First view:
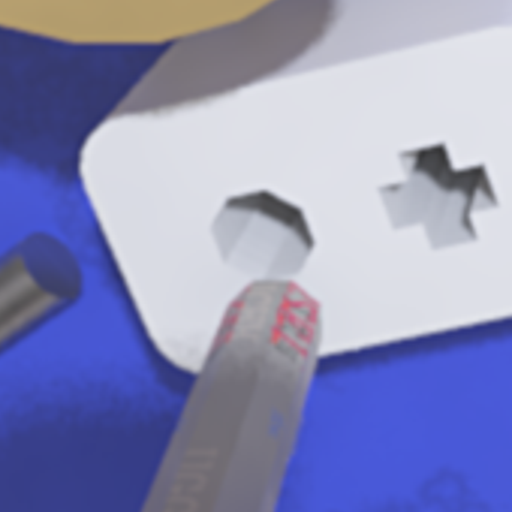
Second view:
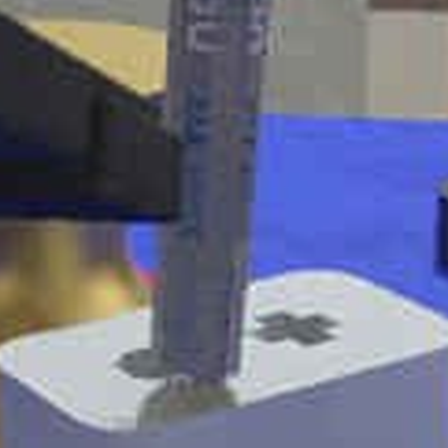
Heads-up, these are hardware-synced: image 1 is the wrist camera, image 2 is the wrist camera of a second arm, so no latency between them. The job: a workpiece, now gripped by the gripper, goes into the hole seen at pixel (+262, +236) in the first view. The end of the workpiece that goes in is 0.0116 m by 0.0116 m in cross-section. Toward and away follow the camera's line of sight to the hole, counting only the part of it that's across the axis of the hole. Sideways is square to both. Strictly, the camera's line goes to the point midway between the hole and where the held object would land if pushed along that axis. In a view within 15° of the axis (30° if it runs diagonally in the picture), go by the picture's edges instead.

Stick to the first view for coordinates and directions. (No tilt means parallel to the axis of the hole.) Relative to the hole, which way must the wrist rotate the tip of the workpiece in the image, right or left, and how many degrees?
Right, 4 degrees
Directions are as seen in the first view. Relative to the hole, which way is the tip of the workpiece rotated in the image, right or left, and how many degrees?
Left, 4 degrees
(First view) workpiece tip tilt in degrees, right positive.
-4
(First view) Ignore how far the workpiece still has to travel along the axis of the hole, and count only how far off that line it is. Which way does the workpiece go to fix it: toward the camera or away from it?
Toward the camera, 8 mm.
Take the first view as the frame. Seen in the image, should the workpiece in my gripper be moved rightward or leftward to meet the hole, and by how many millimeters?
Leftward, 6 mm
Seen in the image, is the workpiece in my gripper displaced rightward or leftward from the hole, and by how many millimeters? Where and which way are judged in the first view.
Rightward, 6 mm
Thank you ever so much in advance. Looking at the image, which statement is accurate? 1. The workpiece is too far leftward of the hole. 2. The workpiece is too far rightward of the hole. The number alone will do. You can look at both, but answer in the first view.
2
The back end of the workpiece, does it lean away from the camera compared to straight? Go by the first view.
No
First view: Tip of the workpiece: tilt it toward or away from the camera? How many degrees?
Toward, 4°
